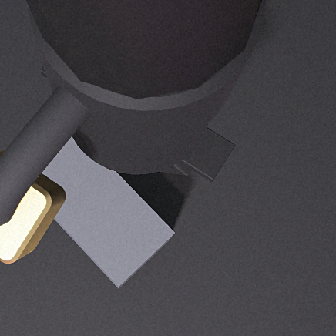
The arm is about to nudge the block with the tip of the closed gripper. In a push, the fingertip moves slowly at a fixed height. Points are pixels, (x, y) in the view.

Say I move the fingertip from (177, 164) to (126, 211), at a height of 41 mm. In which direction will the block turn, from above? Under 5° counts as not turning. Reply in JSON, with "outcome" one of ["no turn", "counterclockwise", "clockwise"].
{"outcome": "clockwise"}
